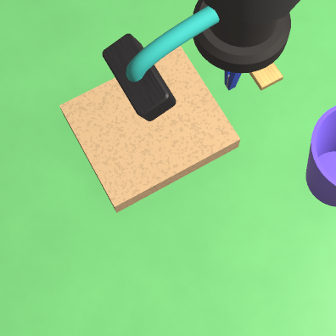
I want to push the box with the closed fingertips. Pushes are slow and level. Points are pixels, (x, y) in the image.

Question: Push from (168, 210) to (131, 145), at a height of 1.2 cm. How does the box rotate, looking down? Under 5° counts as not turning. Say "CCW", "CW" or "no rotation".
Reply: CW
